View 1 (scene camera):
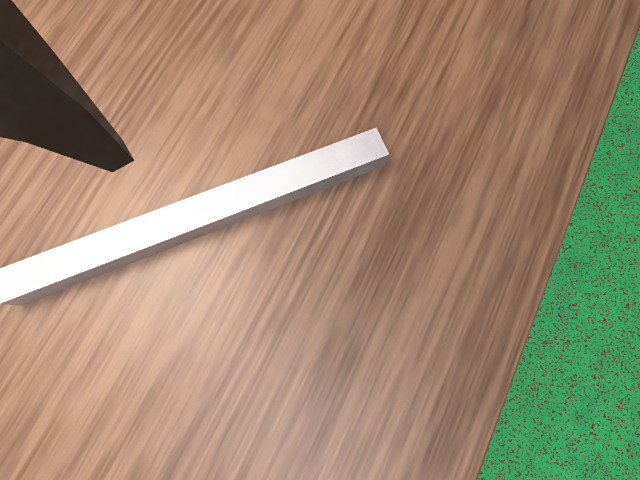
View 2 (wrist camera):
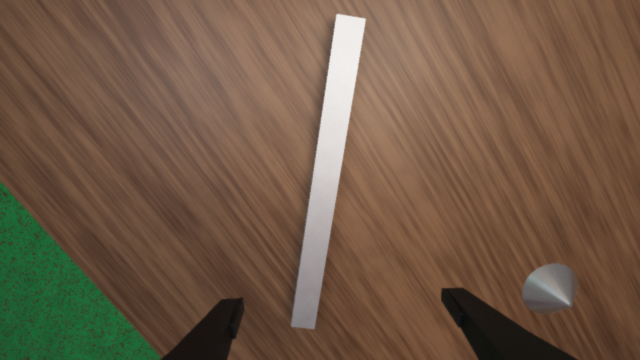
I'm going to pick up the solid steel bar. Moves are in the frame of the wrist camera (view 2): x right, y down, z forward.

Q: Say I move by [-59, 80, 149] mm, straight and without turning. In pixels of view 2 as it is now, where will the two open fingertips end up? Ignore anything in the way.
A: [211, 336] and [306, 331]

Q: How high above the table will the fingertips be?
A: 41 mm

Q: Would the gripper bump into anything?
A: No

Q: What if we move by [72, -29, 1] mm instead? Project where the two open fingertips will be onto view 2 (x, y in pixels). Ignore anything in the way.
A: [425, 229] and [618, 220]
